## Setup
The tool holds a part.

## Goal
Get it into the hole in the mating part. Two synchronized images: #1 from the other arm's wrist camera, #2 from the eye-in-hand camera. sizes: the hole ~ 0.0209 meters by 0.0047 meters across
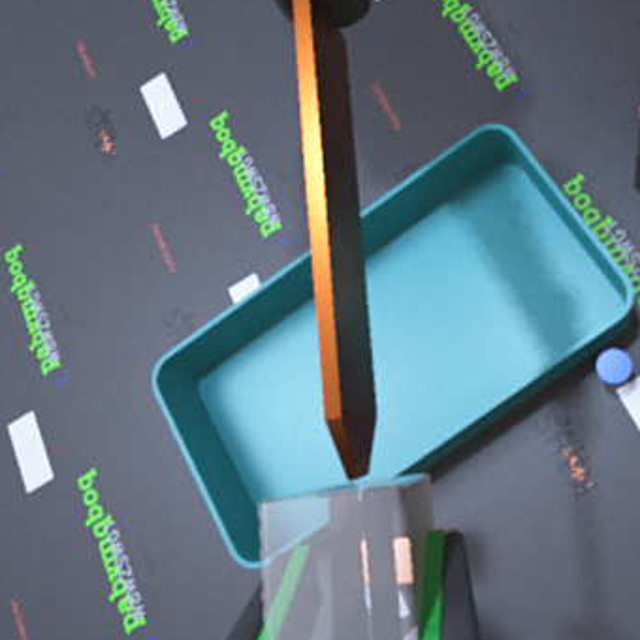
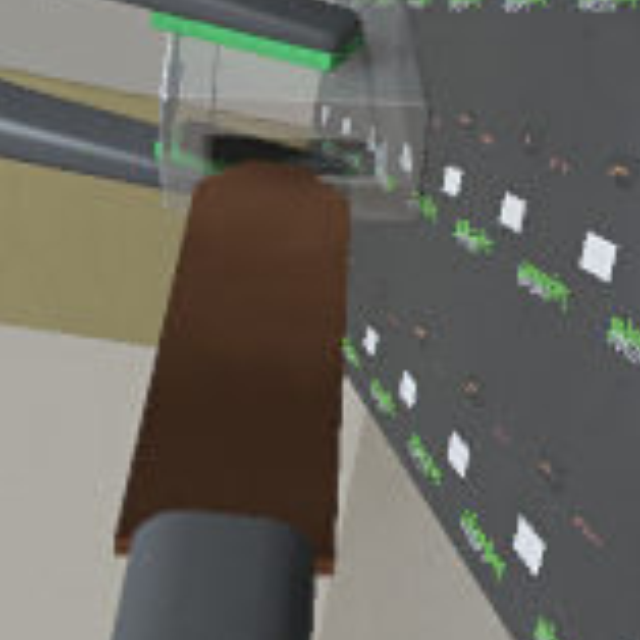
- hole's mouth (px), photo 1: (359, 484)
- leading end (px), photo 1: (358, 477)
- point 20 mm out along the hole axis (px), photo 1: (347, 339)
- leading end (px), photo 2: (277, 166)
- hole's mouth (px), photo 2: (294, 160)
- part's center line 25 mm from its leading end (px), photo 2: (262, 278)
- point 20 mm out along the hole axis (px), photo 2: (297, 245)
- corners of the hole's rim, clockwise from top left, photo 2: (208, 139), (381, 145), (378, 180), (208, 174)
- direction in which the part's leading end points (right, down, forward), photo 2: [0.00, -0.62, 0.79]
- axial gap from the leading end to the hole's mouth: 1 mm
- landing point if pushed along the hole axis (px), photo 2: (277, 163)
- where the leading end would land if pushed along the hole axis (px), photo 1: (359, 484)
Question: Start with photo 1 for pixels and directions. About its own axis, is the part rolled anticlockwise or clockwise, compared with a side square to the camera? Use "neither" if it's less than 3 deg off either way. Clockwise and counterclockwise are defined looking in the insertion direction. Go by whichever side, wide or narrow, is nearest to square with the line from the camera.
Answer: clockwise
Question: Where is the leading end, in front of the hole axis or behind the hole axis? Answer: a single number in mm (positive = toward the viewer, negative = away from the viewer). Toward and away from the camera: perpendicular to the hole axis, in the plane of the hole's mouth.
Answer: +2
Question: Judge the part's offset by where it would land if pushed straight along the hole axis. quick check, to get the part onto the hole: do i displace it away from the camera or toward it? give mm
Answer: away from the camera, 2 mm
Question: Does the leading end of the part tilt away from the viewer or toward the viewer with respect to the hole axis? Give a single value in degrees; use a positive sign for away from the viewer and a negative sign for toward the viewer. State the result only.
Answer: +4
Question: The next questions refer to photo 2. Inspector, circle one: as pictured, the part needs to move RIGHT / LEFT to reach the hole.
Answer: Right
